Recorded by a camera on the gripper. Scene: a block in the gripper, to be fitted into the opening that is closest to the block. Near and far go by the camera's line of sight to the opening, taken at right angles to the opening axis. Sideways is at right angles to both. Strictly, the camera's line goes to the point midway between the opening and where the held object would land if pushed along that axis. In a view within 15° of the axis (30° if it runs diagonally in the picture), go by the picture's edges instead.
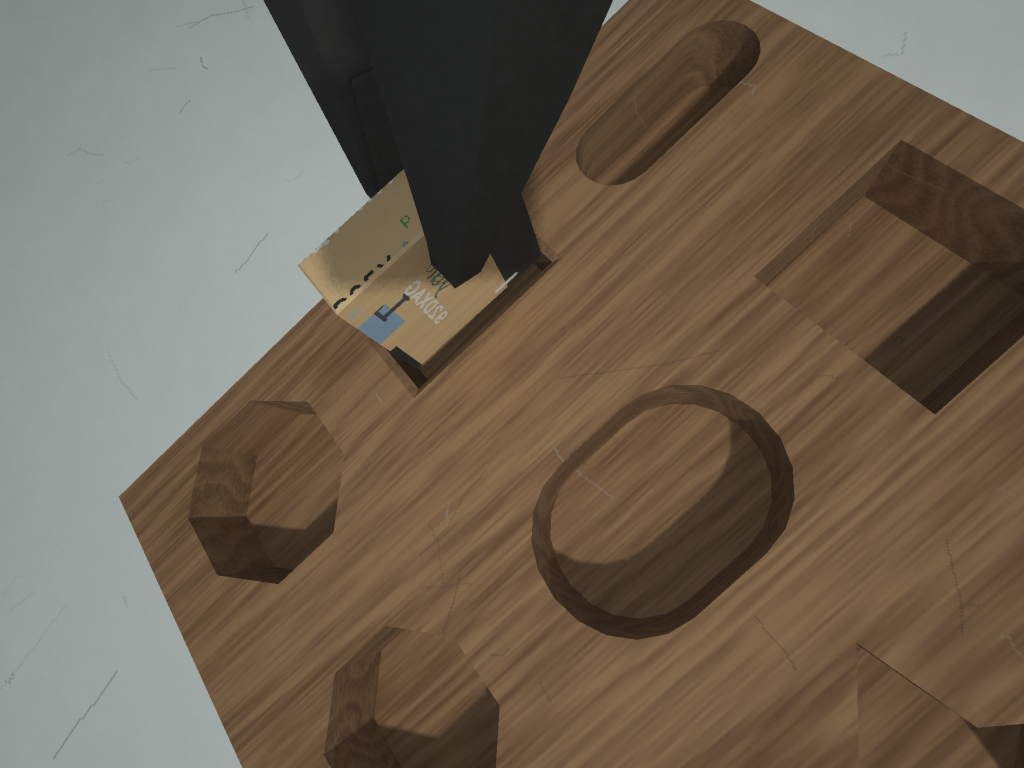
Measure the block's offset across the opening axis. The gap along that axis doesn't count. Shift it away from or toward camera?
Away

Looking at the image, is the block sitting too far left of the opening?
No

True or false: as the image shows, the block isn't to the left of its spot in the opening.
True

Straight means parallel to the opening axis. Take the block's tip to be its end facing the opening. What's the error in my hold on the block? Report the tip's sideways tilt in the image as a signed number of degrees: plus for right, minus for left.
-2.4°

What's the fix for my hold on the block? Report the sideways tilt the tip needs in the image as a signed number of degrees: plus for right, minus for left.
2.4°
